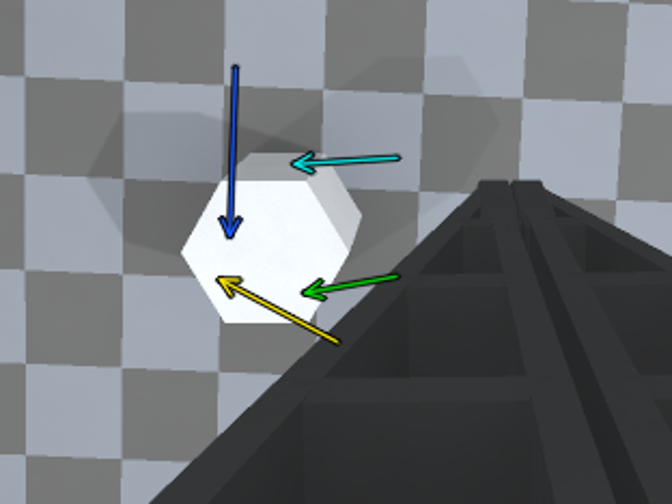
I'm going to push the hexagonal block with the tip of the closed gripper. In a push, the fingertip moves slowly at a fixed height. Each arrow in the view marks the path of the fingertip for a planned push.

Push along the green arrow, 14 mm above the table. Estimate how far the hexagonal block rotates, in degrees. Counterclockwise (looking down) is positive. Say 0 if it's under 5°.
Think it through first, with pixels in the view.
The push goes from (397, 276) to (305, 292).
In the view, it goes mostly left.
The center of mass is at (277, 232). Projected to the push's height, it's at (280, 228).
The push's line passes below the center of mass.
Pushing left, below the center of mass, turns it clockwise.
Answer: -32
